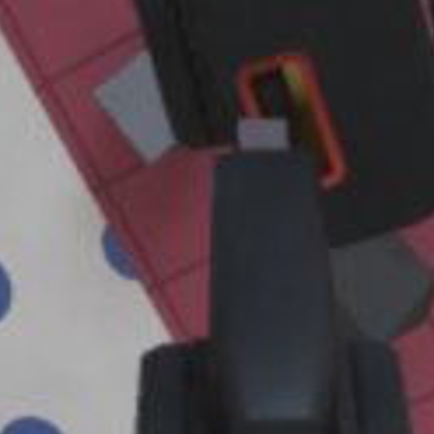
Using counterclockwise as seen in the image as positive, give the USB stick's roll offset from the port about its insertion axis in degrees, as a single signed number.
-18
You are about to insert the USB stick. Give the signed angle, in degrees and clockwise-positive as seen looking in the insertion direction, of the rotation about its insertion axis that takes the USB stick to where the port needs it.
-18°
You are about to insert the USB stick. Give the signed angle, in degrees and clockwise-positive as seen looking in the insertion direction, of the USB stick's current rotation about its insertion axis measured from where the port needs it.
+18°
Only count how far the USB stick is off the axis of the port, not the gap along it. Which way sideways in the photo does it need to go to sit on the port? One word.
right
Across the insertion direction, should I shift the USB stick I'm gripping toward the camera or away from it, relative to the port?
I should shift it toward the camera.
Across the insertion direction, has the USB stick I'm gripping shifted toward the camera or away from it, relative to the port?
It has shifted away from the camera.
